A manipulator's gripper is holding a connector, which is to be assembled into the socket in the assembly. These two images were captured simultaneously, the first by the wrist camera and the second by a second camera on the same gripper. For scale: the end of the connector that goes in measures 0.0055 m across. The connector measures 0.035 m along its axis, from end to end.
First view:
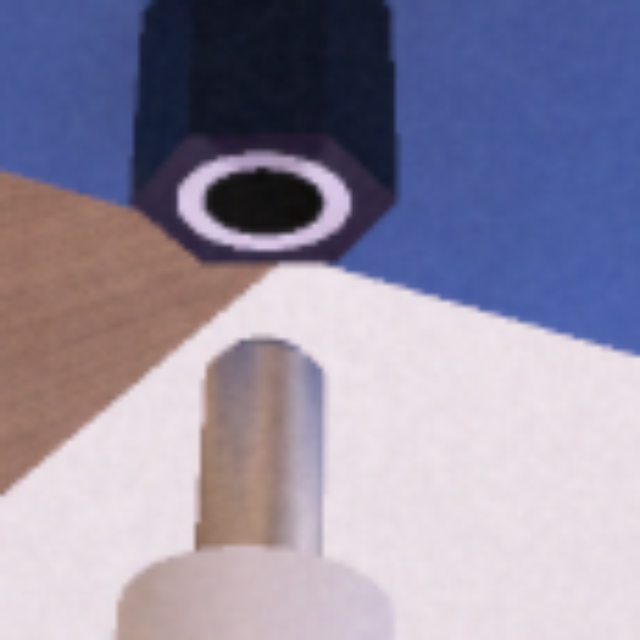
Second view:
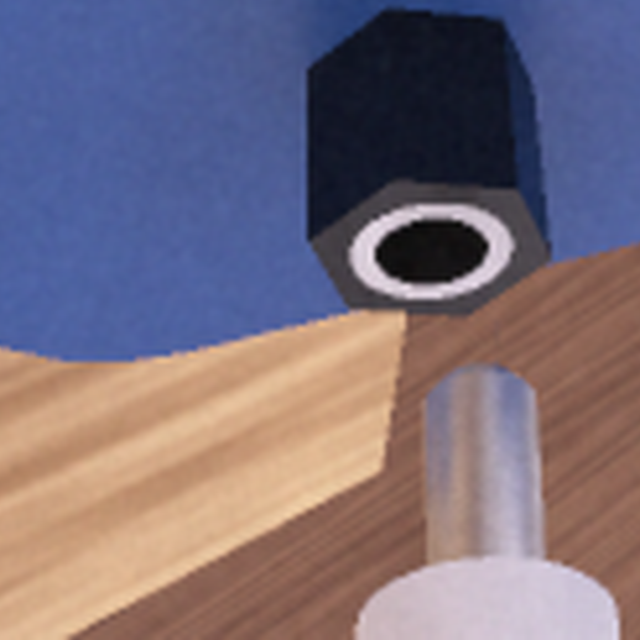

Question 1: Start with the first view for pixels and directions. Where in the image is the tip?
(265, 360)
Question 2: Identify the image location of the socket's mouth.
(263, 201)
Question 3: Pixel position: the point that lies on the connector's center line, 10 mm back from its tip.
(257, 590)
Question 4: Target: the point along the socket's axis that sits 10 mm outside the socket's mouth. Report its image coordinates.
(260, 414)
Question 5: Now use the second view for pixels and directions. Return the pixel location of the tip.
(480, 386)
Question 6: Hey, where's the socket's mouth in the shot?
(431, 251)
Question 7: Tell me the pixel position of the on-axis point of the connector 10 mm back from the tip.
(486, 600)
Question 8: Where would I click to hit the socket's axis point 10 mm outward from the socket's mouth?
(442, 446)
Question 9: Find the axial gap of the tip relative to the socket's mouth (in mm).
6 mm
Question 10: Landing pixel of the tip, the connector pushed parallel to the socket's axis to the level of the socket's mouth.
(471, 270)
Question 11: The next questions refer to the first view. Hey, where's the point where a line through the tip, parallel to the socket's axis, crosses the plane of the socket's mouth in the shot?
(267, 234)
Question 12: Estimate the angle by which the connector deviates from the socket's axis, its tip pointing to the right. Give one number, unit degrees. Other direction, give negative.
1
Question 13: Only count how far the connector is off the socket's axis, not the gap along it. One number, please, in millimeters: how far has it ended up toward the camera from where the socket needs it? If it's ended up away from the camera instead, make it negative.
-3 mm
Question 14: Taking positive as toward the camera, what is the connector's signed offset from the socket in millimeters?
-3 mm
